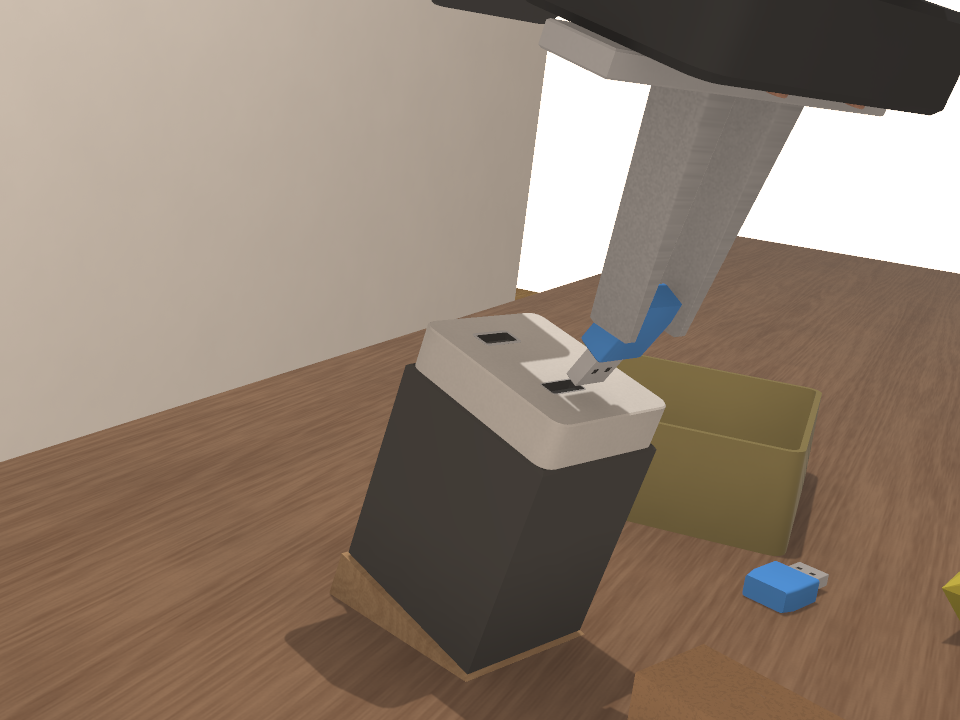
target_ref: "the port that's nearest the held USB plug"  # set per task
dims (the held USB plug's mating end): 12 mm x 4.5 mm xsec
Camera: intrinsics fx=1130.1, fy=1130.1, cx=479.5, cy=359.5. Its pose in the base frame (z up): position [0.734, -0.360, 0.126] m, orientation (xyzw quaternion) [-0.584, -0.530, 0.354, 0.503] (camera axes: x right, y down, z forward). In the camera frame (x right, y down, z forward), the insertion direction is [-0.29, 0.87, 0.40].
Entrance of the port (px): (563, 386)
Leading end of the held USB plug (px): (584, 377)
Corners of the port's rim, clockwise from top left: (540, 384), (571, 379), (585, 388), (553, 394)
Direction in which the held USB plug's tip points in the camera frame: [-0.50, 0.65, 0.57]
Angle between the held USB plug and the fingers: 20°
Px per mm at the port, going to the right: 3.7
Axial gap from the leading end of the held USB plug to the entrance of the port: 4.7 mm
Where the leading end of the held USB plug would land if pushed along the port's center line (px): (579, 392)
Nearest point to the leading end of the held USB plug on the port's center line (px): (568, 371)
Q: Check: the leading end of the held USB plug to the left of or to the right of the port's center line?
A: Right
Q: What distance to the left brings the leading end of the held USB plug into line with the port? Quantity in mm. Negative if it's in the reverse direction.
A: +4.6
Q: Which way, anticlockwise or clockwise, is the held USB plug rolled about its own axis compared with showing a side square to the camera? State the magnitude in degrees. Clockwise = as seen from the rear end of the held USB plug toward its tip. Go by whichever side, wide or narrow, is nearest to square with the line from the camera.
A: Clockwise, 25°
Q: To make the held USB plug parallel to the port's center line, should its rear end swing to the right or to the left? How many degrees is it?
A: Left, 16°
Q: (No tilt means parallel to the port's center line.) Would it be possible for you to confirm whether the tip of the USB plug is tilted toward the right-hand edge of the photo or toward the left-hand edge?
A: It is tilted toward the left-hand edge.
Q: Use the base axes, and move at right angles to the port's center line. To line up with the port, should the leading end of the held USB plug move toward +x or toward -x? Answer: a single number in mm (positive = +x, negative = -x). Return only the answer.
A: -1.8
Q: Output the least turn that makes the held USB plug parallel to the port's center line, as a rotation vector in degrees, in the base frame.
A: [11, -16, 0]
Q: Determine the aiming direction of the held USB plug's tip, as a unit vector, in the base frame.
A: [-0.47, -0.32, -0.82]
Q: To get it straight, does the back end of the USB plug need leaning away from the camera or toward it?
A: Away from the camera
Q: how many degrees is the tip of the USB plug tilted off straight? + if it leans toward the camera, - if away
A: -11°
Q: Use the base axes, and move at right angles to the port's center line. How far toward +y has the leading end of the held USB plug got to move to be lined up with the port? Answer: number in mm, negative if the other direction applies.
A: -4.2
